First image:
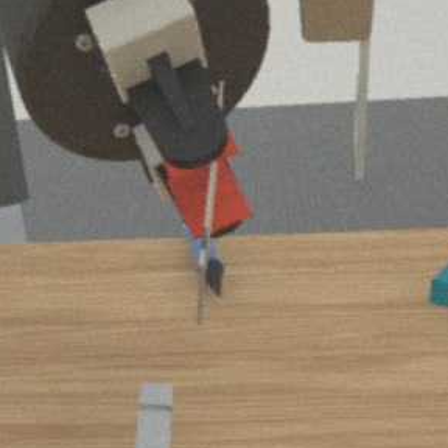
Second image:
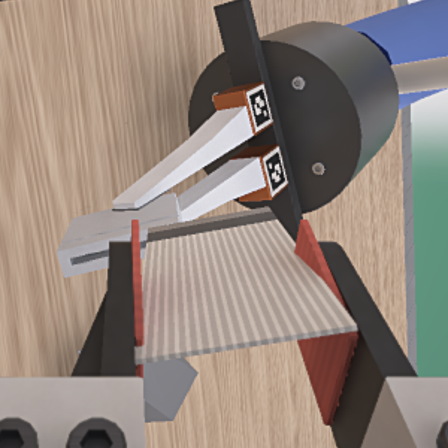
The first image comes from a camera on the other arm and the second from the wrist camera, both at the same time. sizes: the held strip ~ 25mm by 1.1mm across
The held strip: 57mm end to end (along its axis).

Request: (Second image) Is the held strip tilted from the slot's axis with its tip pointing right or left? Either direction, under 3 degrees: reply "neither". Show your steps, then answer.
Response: Tip at [208, 219]
50 mm back along its center line: [235, 320]
If it were straight, that would be at [241, 342]
The difference has a component of 6.1 px left
At about 8.25 px/mm, that's 6.1 / 8.25 = 0.7 mm
Its rear end leans asin(0.7 / 50) = 1° that way, so its tip points right
Final answer: neither

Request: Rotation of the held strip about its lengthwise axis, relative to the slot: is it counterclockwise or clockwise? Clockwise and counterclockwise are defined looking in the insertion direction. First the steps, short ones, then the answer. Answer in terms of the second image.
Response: Across its tip, its midline runs from [148, 230] to [268, 209]
Matched to the slot, that would run from [149, 234] to [267, 205]
So it's rolled about 4° clockwise
Final answer: Clockwise

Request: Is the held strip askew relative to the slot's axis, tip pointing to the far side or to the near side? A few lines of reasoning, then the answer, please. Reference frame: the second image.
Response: If it were straight, the held strip would be seen about 18° from end-on
It's seen about 15° from end-on
Its rear end leans 18 - 15 = 3° to the near side, so its tip points to the far side
Final answer: Far side

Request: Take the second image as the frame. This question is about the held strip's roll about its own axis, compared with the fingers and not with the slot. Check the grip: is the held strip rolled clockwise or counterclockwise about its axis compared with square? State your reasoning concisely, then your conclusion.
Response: Across its tip, its midline runs from [148, 230] to [268, 209]
Square in the fingers, that would run from [147, 218] to [269, 221]
So it's rolled about 12° counterclockwise
Final answer: Counterclockwise

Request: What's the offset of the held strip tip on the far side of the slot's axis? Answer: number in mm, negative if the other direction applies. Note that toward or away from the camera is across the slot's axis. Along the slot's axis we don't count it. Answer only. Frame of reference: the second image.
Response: -13.6

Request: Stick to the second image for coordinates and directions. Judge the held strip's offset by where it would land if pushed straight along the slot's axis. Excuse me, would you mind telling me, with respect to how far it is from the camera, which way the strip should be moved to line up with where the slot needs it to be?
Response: Farther from the camera

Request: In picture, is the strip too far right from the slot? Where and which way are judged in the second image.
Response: Yes

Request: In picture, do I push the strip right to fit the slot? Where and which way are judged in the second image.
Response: No
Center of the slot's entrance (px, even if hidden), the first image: [155, 410]
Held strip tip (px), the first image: [200, 296]
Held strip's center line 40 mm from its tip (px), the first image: [214, 165]
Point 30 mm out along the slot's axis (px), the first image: [162, 304]
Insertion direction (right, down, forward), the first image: [-0.05, 0.86, -0.51]
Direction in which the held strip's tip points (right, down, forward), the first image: [-0.10, 0.86, -0.51]
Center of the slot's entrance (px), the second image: [120, 250]
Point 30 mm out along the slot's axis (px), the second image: [110, 304]
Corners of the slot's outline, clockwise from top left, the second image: [69, 259], [170, 234], [172, 241], [71, 265]
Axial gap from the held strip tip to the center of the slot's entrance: 19.0 mm
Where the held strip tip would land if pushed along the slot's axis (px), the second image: [201, 195]
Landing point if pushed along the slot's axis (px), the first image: [197, 372]

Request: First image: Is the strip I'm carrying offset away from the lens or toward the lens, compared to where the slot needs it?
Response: It's offset toward the lens.

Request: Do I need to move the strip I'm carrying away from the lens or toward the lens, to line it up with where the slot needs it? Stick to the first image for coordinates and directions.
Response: I need to move it away from the lens.
